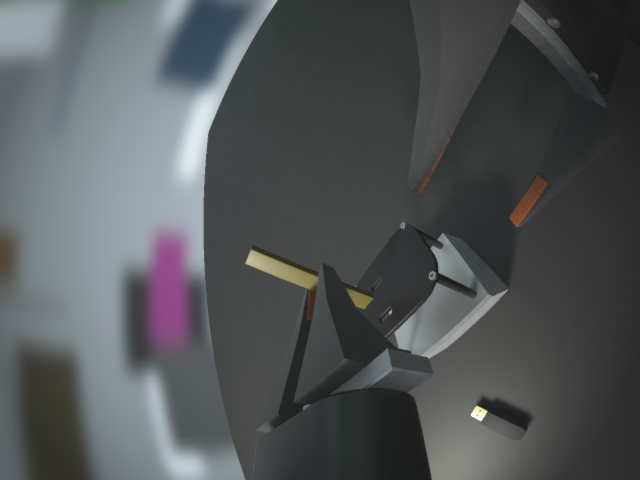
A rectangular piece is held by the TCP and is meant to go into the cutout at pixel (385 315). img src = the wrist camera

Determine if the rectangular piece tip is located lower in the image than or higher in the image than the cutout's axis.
Higher
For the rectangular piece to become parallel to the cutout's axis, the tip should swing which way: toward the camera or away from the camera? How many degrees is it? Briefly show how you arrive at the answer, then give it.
If it were straight, the rectangular piece would be seen about 60° from end-on
It's seen about 61° from end-on
Its tail end leans 61 - 60 = 1° away from the camera, so its tip points toward the camera
Final answer: Away, 1°
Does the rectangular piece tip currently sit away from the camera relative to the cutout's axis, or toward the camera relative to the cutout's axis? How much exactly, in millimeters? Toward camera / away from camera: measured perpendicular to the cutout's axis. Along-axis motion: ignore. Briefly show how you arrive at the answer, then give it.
Tip at (368, 301), cutout at (385, 315)
Gap along the axis ≈ 7.9 mm
Pushed straight in, it lands at (378, 304)
Its miss has a component of 9.3 px away from the camera
Scale that way ≈ 0.92 px/mm
Offset = 9.3 / 0.92 = 10.1 mm
Final answer: Away, 10.1 mm
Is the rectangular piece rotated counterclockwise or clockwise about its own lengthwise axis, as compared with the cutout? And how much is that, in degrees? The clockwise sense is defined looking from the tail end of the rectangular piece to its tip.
Counterclockwise, 1°
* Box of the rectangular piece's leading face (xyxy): [363, 293, 374, 309]
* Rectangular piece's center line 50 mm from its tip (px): (291, 272)
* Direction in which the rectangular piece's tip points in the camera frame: [0.89, 0.39, 0.23]
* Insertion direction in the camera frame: [0.89, 0.37, 0.25]
